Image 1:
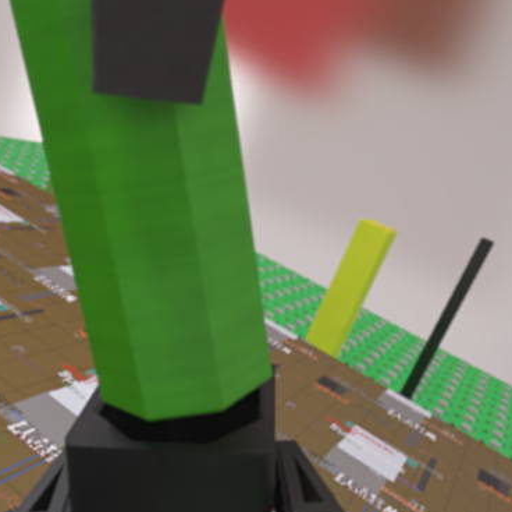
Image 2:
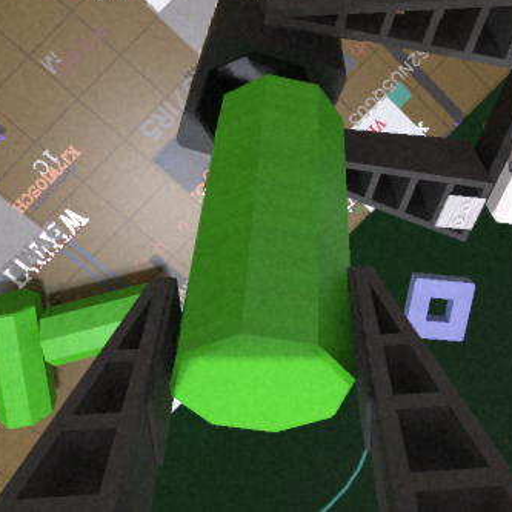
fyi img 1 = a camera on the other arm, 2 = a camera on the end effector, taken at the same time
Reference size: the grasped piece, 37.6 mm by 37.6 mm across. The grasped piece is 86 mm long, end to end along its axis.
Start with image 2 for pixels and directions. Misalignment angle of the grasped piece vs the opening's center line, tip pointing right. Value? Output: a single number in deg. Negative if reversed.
1
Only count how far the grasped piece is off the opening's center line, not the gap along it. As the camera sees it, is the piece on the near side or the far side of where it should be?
the near side
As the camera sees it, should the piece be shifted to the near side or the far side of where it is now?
the far side
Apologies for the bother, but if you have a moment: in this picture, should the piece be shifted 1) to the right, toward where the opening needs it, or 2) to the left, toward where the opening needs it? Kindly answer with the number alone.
2
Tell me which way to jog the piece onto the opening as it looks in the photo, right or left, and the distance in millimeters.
Left, 6 millimeters
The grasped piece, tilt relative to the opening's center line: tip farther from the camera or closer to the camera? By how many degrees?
Closer, 9°
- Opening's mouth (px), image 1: [182, 397]
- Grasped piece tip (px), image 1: [189, 376]
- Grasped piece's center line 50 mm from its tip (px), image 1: [149, 159]
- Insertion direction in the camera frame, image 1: [-0.01, 0.96, 0.28]
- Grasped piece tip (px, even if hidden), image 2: [279, 123]
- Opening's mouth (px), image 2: [259, 109]
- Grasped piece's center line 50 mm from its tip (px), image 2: [269, 251]
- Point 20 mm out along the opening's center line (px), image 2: [257, 144]
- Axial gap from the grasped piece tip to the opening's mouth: 9 mm
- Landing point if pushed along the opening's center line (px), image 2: [279, 108]
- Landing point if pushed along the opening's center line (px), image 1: [189, 410]
